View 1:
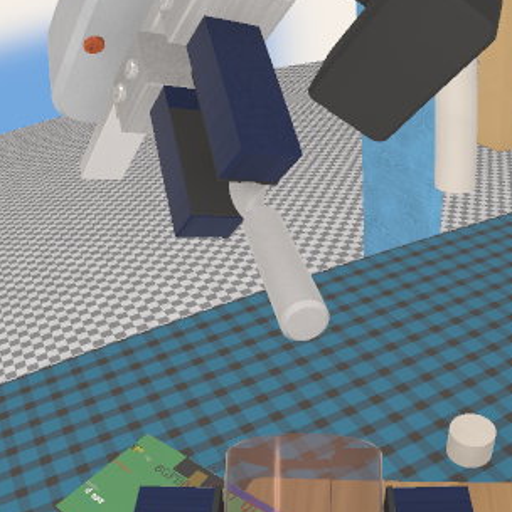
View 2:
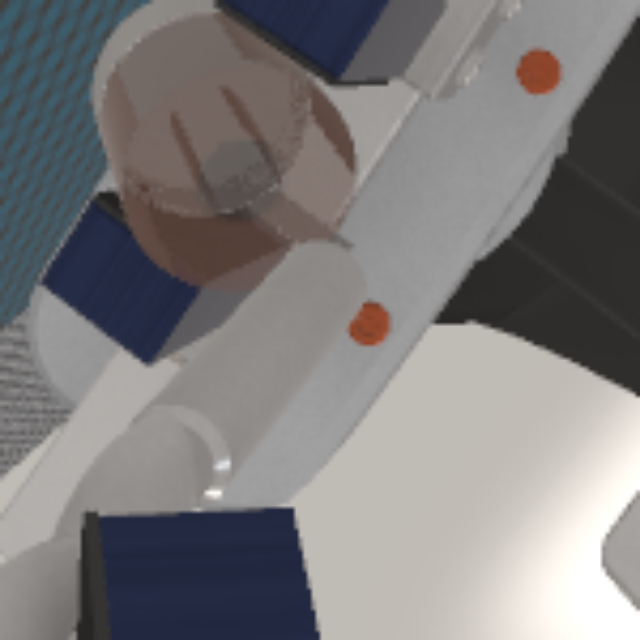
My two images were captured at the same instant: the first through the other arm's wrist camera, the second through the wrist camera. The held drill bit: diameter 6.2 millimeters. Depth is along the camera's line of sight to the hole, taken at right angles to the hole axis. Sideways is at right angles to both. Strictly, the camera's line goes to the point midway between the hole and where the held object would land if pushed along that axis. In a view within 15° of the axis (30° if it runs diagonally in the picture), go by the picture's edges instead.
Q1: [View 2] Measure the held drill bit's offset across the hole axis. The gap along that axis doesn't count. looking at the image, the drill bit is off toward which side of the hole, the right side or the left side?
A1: the right side

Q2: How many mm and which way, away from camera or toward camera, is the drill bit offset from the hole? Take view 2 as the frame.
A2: 3 mm away from the camera.

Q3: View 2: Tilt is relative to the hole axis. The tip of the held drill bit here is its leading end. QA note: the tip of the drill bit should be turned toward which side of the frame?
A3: Left

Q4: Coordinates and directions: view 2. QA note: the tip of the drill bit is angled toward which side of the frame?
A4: Right
